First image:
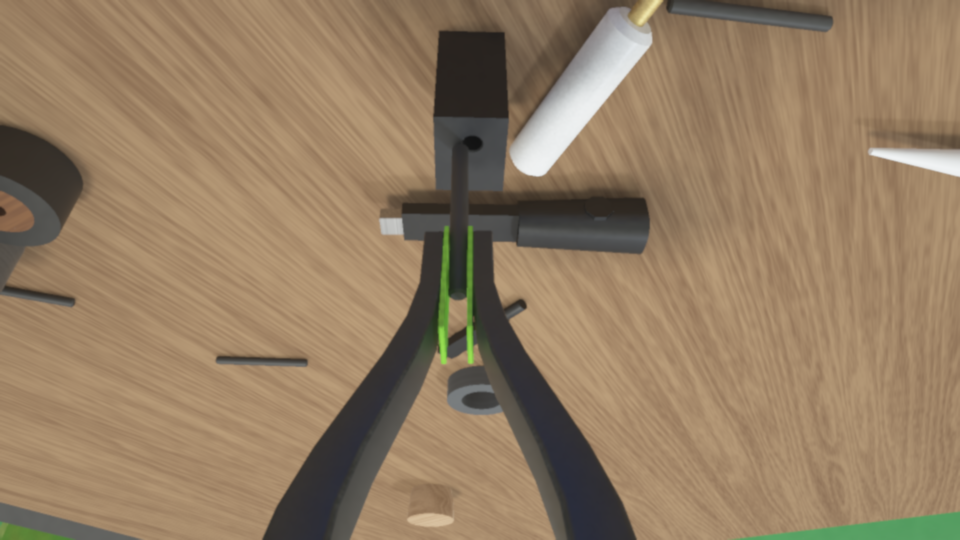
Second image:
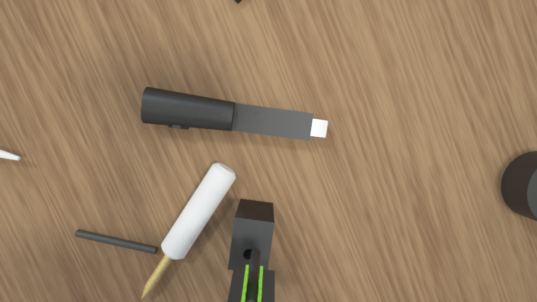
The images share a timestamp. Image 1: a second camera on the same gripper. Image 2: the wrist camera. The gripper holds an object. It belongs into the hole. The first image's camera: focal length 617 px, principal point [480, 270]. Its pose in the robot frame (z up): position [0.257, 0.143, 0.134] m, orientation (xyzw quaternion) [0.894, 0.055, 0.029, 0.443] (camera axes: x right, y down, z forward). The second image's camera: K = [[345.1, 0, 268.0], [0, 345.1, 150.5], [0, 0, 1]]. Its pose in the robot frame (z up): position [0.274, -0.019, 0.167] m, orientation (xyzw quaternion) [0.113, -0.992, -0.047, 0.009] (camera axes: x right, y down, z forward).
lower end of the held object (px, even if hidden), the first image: [460, 148]
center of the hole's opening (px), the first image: [472, 144]
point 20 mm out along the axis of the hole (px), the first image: [471, 203]
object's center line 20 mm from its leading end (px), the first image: [459, 208]
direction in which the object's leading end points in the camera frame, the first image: [-0.01, -0.80, 0.61]
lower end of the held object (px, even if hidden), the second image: [255, 252]
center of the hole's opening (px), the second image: [248, 254]
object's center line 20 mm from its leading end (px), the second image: [253, 272]
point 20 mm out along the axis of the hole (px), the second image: [246, 274]
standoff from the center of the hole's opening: 0.2 mm
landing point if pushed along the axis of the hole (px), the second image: [255, 252]
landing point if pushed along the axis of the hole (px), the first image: [460, 148]
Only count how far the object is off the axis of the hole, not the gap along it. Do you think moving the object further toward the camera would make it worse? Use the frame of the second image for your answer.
Yes
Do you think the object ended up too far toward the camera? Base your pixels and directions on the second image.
Yes
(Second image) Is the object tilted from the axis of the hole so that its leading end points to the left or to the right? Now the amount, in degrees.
0°
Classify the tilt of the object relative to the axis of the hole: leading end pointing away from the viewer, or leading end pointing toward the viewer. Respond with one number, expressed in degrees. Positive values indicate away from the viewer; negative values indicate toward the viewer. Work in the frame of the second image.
0
